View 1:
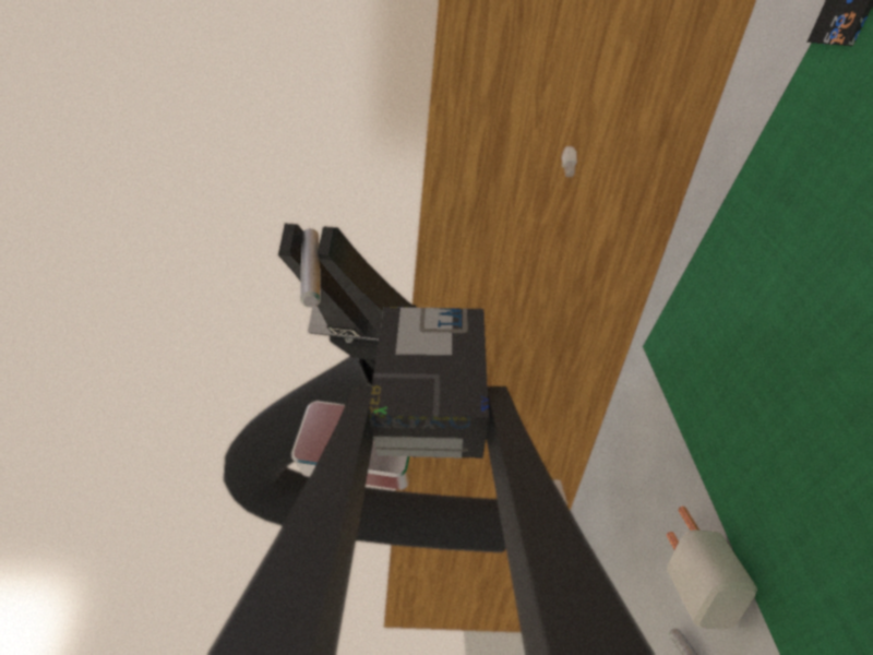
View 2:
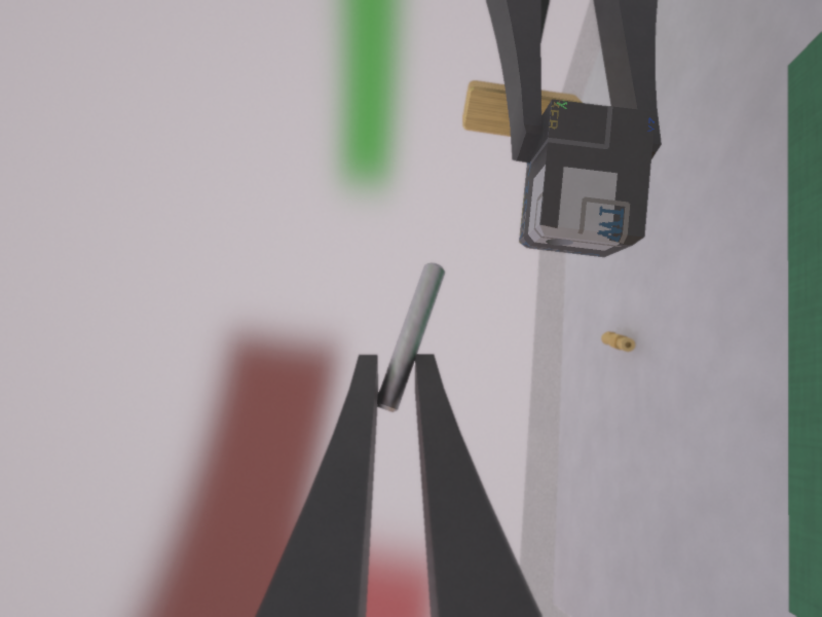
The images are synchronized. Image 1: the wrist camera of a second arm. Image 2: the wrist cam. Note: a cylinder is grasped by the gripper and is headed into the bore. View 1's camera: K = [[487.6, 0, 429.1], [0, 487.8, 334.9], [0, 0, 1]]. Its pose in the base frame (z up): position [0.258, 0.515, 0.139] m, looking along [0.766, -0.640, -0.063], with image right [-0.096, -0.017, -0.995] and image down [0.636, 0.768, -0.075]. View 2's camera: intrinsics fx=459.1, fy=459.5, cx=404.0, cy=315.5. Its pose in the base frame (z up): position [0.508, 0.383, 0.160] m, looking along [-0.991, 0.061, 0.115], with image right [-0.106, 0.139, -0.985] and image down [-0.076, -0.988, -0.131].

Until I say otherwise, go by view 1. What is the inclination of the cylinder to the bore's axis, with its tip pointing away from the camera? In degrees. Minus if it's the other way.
-11
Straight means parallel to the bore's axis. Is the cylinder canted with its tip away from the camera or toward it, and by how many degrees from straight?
Tip toward the camera, 11°
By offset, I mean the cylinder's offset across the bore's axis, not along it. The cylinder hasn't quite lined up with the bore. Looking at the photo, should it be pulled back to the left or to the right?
It should be pulled back to the right.
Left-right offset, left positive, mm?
33.9 mm
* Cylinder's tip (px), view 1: (310, 301)
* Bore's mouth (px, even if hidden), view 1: (414, 333)
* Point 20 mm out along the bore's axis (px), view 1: (418, 288)
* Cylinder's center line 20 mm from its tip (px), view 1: (310, 267)
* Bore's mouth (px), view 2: (559, 242)
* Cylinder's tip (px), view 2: (435, 265)
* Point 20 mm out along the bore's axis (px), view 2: (552, 311)
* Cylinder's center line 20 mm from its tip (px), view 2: (413, 329)
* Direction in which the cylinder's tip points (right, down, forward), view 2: [0.33, -0.92, 0.21]
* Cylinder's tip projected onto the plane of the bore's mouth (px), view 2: (440, 230)
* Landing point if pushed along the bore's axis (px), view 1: (303, 326)
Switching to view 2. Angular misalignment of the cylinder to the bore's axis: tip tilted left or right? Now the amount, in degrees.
Right, 11°
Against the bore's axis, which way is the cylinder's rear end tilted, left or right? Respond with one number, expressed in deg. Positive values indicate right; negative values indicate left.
-11
